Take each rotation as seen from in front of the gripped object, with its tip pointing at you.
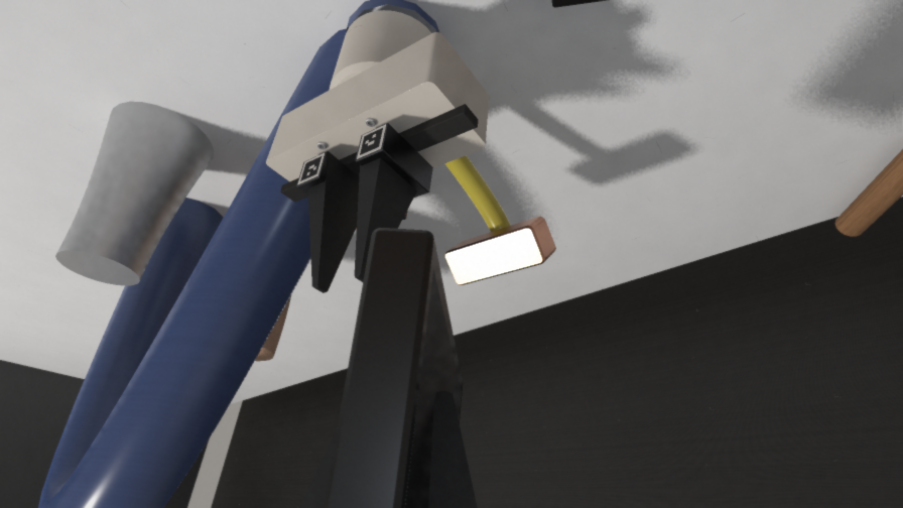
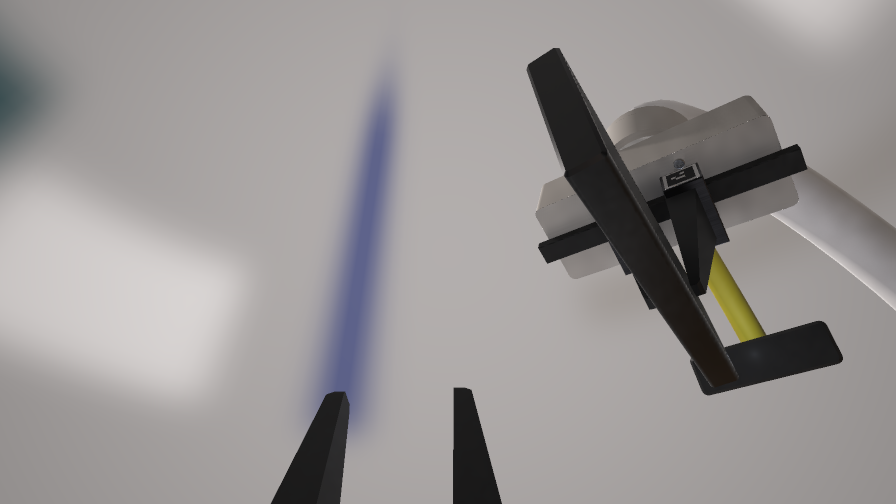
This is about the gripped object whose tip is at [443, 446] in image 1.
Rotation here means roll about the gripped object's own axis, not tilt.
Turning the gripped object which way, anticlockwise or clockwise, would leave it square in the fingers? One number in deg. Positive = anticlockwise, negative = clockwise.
-7
